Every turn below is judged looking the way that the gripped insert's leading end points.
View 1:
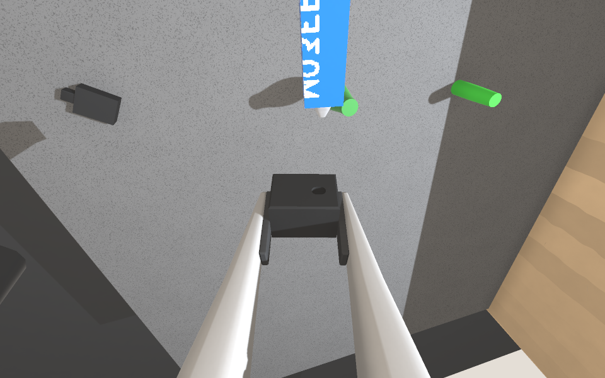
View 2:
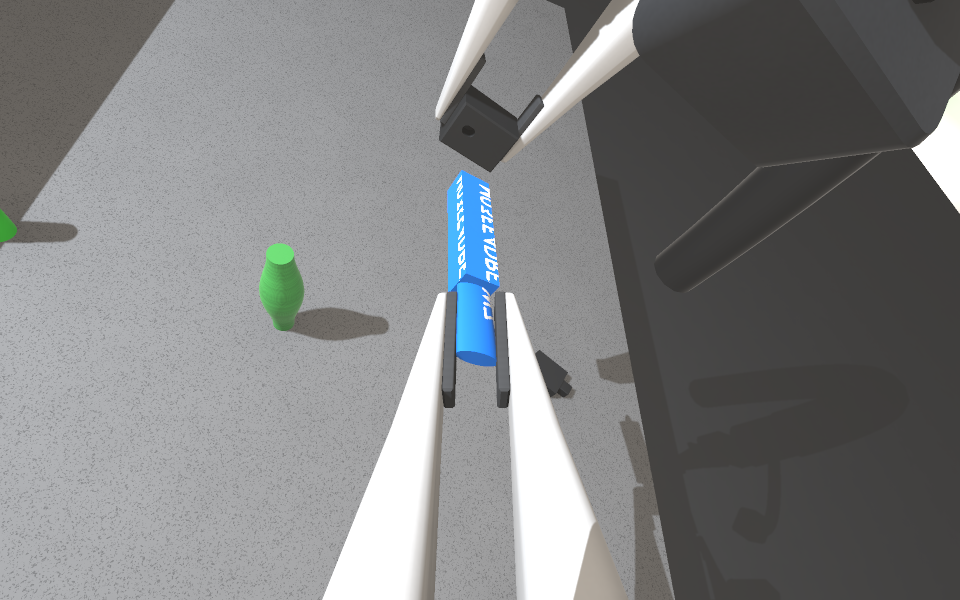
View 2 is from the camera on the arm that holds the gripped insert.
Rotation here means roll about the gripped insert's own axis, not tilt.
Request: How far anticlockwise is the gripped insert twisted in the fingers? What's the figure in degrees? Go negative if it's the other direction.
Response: -32

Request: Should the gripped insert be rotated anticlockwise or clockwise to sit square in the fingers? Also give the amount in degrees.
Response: 32 degrees anticlockwise
